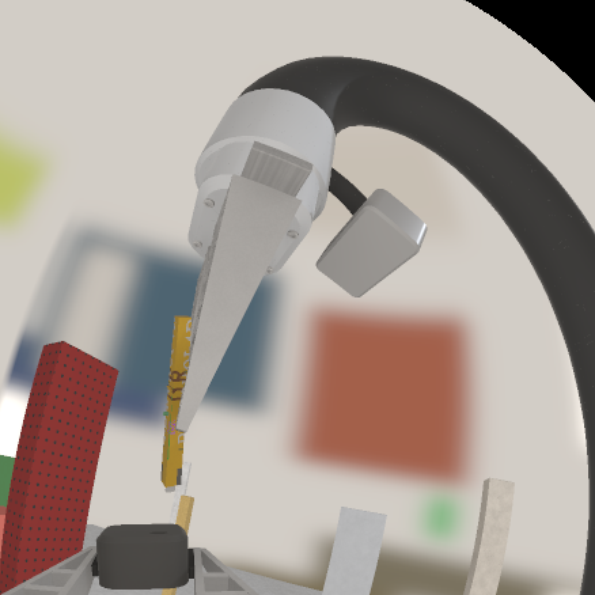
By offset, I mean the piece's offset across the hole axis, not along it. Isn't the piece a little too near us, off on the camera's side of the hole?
No
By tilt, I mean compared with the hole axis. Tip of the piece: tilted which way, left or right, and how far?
3° to the left
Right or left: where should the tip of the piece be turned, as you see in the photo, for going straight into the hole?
right
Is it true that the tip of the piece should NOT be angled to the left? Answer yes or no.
yes
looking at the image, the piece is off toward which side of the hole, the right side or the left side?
the right side
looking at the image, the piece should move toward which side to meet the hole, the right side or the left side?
the left side
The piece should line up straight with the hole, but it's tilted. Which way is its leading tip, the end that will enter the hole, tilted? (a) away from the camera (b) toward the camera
a
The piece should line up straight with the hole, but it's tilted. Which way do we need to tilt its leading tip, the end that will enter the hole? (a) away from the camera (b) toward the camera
b
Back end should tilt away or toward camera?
away
